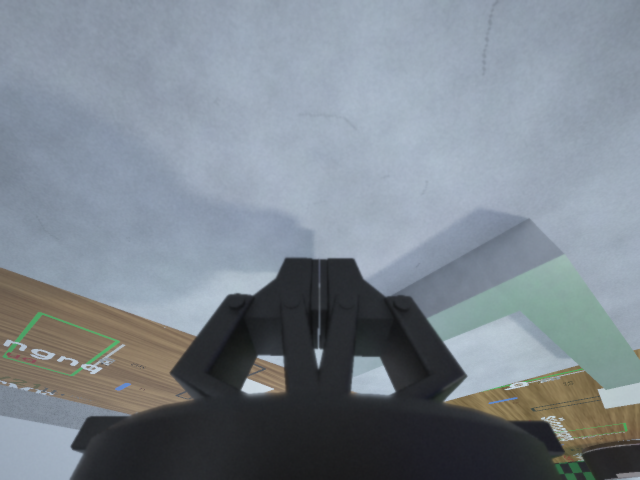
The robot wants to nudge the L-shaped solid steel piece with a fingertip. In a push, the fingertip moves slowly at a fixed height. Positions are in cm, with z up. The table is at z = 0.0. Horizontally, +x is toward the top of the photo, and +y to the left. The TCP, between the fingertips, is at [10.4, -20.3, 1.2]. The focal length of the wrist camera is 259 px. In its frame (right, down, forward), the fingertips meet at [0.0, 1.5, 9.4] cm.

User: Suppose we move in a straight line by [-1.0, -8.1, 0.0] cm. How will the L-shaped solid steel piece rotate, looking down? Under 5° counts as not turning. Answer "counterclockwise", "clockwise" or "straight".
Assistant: clockwise

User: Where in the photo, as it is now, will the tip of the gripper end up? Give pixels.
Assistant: [529, 298]

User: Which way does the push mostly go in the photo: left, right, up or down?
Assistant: right

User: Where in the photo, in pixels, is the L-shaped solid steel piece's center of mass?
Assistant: [511, 324]

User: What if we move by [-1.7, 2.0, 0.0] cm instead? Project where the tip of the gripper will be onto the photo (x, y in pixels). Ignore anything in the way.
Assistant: [270, 307]

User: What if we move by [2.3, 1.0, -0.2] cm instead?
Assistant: [288, 225]

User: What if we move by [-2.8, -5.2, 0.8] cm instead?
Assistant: [446, 340]

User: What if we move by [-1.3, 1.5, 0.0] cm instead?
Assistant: [281, 301]

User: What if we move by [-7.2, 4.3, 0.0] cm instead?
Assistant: [240, 364]
